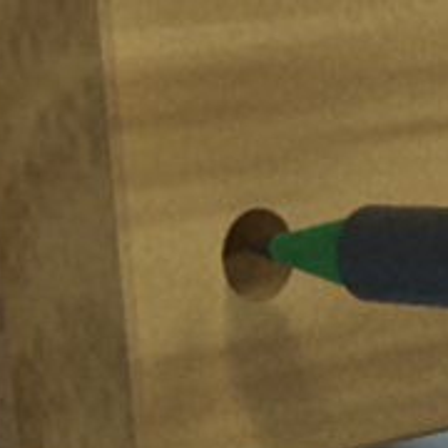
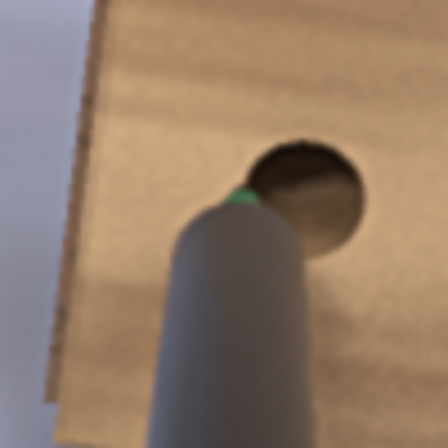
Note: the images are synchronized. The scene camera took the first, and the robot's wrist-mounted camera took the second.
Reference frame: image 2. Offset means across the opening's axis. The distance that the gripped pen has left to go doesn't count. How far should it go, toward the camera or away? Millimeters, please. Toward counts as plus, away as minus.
-2.1 mm

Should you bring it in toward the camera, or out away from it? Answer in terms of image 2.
Out away from it

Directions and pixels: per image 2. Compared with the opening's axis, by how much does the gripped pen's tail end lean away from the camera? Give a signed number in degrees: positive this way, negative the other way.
-2

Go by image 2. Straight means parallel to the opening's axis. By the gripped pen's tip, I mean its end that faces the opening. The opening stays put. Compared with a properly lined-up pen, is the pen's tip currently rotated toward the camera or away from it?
The tip is rotated 2° away from the camera.

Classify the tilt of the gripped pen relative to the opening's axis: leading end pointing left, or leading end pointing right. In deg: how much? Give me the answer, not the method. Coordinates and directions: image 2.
left, 1°

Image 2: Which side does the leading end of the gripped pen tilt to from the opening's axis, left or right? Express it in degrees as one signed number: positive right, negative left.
-1
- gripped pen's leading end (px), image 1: (250, 247)
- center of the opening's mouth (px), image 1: (258, 255)
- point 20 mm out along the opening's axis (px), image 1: (384, 272)
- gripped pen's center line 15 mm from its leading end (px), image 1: (347, 252)
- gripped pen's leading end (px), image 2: (241, 190)
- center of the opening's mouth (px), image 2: (303, 200)
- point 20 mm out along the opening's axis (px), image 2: (301, 293)
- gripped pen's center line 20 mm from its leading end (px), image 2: (237, 273)
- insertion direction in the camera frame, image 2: [0.02, -0.20, 0.98]
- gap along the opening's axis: 5.2 mm
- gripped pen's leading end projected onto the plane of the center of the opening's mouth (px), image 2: (243, 169)
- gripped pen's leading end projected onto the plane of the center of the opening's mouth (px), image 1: (220, 243)
